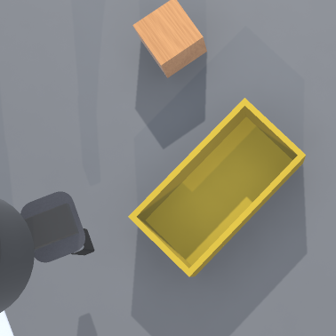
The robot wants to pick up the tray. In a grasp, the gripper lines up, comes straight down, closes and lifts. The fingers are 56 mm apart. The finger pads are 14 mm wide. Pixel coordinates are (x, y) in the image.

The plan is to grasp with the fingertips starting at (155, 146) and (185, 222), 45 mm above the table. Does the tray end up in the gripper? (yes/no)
no
